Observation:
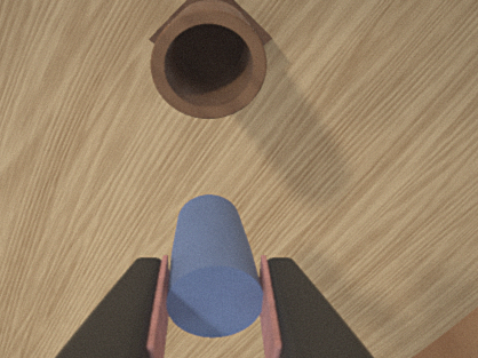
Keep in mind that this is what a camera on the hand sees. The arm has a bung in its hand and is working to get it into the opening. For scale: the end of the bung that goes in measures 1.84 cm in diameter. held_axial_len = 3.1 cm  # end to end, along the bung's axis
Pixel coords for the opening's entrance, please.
(208, 66)
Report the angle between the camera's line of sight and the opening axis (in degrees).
12
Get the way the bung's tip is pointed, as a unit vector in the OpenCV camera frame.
[-0.05, -0.62, 0.78]
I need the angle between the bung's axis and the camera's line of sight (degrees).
32
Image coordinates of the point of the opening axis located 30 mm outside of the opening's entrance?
(205, 106)
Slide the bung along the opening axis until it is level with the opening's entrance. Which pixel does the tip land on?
(208, 218)
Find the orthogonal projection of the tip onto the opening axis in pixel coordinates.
(208, 68)
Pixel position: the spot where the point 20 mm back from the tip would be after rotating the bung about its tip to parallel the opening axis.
(207, 272)
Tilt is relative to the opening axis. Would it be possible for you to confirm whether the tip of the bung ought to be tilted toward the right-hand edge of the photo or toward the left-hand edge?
It ought to be tilted toward the right-hand edge.
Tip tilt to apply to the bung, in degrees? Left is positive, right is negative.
-3°
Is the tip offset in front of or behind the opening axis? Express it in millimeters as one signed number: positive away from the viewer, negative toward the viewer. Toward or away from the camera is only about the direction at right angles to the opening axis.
39.8
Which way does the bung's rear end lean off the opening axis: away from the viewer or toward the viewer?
Toward
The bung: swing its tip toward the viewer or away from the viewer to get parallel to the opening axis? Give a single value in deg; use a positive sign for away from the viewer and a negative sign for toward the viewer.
-2
